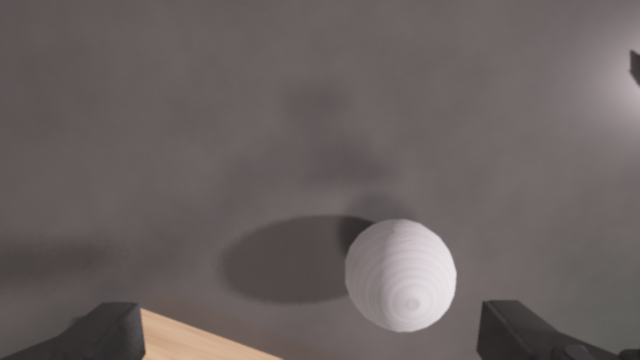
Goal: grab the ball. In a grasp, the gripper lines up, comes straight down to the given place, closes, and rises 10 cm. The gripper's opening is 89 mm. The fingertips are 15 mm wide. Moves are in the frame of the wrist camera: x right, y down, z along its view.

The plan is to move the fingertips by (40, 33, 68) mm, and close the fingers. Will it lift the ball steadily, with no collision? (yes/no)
no
